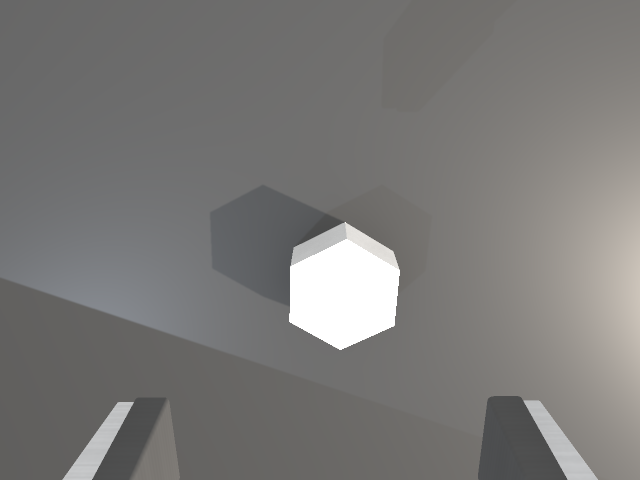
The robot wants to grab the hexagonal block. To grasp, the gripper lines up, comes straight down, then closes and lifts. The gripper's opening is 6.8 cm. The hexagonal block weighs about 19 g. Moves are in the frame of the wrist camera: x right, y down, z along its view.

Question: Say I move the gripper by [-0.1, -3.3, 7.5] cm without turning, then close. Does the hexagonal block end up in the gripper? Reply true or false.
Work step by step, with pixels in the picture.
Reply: Open fingertips: [228, 269] and [413, 268]
Their height above the table: 0.6 cm
Way in: clear.
The fingers overlap it by 1.2 cm from their tips.
Width at the pads: 3.7 cm
Once gripped, the pads press on it head-on.
Weight: about 19 g
Center of mass: [342, 285], 0.6 cm horizontally from the middle of where it's gripped
The pads can hold that.
Answer: true
